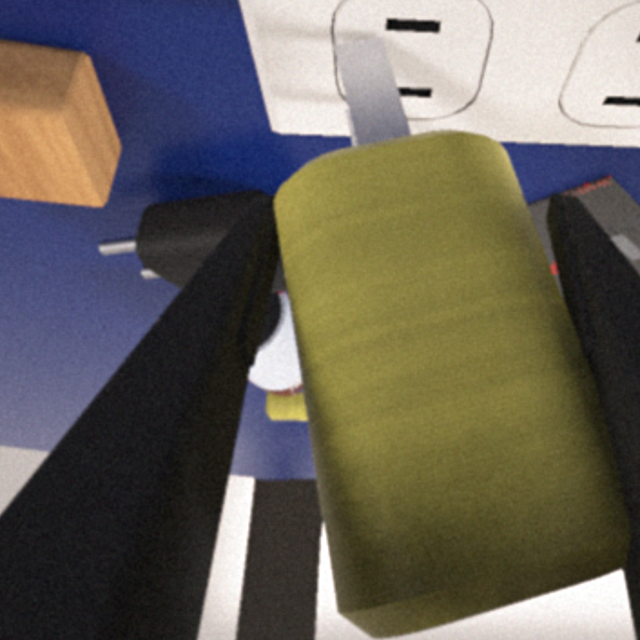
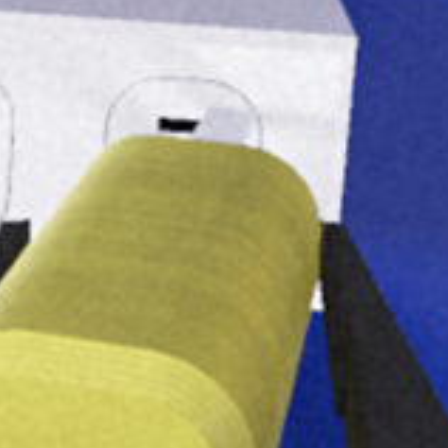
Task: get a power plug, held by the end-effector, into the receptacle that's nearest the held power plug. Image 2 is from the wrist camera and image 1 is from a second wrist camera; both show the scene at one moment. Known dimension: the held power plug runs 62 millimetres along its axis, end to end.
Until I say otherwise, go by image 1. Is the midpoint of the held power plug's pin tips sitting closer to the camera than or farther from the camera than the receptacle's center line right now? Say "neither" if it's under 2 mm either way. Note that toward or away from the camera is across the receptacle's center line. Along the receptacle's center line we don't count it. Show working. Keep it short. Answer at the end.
Image 1: tip at [362, 76], receptacle at [410, 61]
Image 2: tip at [232, 159], receptacle at [180, 171]
Let g be the gap along the axis, d the offset away from image 1's camera, and s the offset to the right in image 1
s ≈ -6.5 mm
In image 1 it looks 2.1 mm out along the axis: 0.73 g + 0.68 d + 0.04 s = 2.1
In image 2 it looks -1.5 mm out along the axis: 0.42 g - 0.9 d - 0.07 s = -1.5
Solving: g = 0.8 mm, d = 2.6 mm
=> farther

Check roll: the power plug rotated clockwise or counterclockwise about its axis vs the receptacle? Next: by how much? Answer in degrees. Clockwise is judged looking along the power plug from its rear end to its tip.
counterclockwise, 4 deg

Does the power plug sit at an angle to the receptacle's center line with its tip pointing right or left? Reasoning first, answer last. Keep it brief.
Tip at [362, 76]
50 mm back along its center line: [461, 451]
If it were straight, that would be at [340, 467]
The difference has a component of 120.4 px right
At about 10.09 px/mm, that's 120.4 / 10.09 = 11.9 mm
Its rear end leans asin(11.9 / 50) = 14° that way, so its tip points left
=> left

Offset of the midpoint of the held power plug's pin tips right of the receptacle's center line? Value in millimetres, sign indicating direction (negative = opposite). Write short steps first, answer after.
Tip at [362, 76], receptacle at [410, 61]
Gap along the axis ≈ 0.9 mm
Pushed straight in, it lands at [362, 72]
Its miss has a component of 47.9 px left
Scale that way ≈ 7.32 px/mm
Offset = 47.9 / 7.32 = 6.5 mm
=> -6.5

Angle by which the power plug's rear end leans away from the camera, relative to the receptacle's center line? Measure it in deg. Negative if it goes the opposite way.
-1

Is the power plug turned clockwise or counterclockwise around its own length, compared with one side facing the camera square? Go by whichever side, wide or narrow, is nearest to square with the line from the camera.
clockwise
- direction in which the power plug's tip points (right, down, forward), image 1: [-0.24, -0.86, 0.45]
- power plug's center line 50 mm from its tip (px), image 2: [122, 394]
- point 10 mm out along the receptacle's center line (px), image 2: [180, 207]
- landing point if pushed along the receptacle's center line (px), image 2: [231, 157]

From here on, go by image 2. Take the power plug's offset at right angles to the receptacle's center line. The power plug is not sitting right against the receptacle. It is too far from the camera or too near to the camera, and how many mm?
Too near to the camera, by 1.7 mm.
